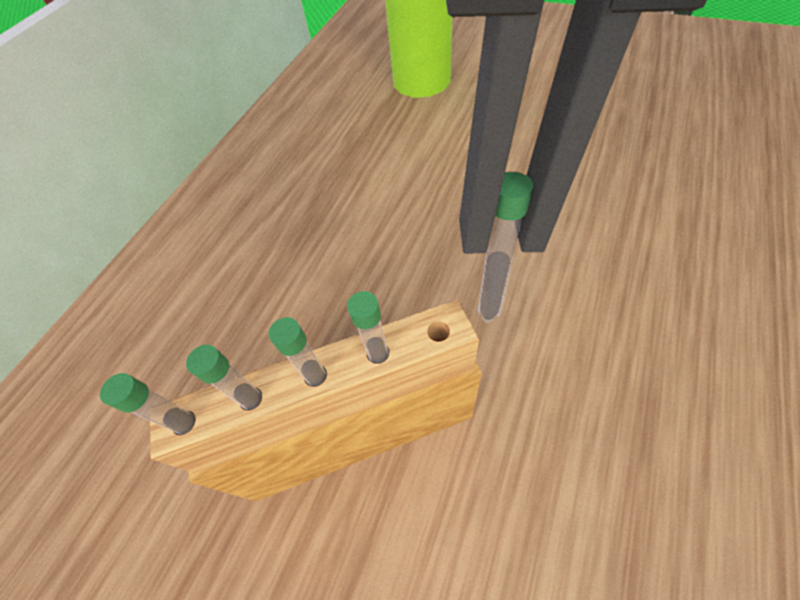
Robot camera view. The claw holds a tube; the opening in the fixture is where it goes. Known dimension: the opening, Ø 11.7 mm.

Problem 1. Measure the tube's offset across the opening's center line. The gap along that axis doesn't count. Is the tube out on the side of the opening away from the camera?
Yes
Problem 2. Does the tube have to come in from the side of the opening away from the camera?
Yes
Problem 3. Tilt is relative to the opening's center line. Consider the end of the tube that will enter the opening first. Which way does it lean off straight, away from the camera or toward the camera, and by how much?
Toward the camera, 2°
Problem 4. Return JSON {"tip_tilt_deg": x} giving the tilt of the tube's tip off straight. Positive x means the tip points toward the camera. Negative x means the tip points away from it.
{"tip_tilt_deg": 2}
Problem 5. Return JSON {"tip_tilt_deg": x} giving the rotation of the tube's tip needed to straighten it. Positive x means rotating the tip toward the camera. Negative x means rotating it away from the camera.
{"tip_tilt_deg": -2}
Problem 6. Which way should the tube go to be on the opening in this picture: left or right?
left
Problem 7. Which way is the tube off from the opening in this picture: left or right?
right
